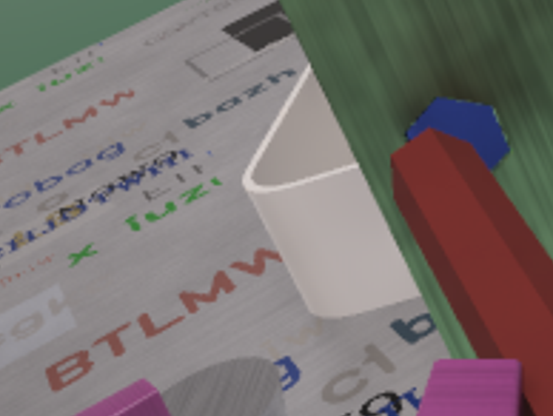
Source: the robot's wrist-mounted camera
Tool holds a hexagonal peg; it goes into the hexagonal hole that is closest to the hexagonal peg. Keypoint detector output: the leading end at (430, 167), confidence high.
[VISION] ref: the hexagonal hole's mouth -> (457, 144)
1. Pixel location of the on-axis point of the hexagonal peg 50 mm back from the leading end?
(524, 321)
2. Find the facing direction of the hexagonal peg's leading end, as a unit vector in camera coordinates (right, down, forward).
[-0.34, -0.36, 0.87]
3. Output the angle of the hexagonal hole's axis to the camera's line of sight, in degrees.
26°
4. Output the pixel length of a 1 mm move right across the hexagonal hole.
6.3
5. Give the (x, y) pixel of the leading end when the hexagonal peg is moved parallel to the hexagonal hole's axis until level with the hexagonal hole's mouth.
(432, 156)
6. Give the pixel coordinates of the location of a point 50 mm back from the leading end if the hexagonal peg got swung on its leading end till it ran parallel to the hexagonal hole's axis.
(388, 347)
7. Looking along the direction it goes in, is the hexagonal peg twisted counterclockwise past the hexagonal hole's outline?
No.
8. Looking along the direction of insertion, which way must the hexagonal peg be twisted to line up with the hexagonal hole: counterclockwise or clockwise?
counterclockwise
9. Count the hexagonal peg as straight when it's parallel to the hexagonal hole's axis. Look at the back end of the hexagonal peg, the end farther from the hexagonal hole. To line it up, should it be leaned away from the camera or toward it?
Away
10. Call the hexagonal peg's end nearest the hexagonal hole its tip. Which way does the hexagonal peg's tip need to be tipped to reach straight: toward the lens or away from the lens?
Toward the lens, by 7°.
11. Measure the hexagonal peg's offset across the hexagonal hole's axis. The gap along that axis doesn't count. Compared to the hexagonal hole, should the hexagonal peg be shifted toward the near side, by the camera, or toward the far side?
Toward the near side, 3.0 mm.
